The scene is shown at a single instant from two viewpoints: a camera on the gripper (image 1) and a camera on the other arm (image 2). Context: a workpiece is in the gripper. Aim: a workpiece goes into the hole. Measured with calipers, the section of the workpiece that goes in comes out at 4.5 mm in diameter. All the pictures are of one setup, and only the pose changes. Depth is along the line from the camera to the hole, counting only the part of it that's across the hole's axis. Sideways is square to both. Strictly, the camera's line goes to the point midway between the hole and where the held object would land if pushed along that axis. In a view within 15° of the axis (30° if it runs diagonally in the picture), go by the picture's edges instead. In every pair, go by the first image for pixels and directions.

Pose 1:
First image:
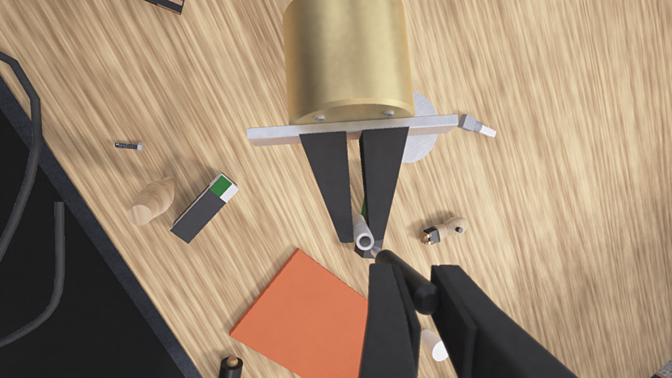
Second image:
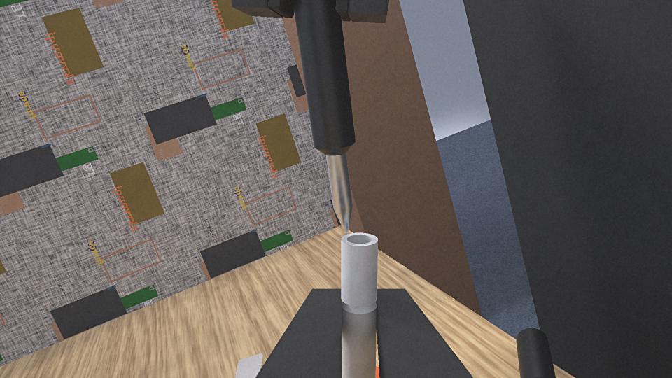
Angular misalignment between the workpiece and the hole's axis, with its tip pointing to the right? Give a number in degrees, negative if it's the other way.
-8

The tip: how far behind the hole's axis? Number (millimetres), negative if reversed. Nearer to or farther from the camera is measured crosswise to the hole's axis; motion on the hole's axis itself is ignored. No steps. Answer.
+3.8

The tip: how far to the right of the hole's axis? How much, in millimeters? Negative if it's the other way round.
+1.8

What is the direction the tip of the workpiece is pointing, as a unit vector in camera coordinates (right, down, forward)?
[-0.16, -0.07, 0.99]

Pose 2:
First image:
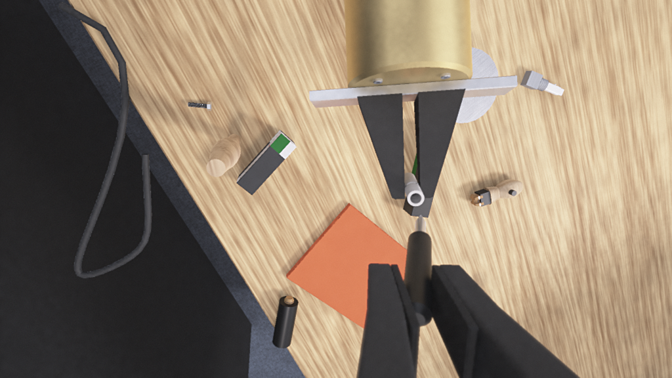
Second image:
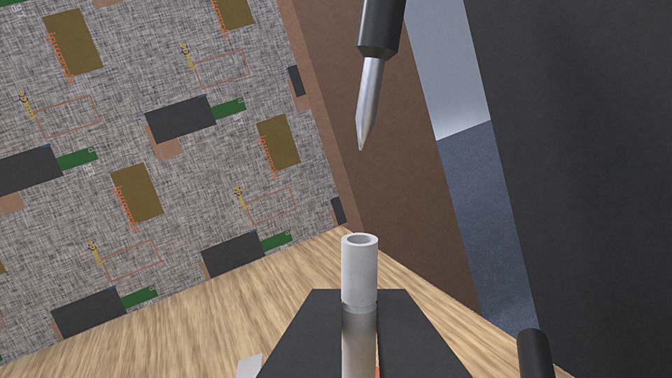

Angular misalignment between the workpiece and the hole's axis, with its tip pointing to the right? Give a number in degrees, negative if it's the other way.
+10

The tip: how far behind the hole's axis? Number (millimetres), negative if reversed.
+1.5

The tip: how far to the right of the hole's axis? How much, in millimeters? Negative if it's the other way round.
-0.7

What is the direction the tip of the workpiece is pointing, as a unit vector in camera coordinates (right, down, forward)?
[0.24, -0.40, 0.89]
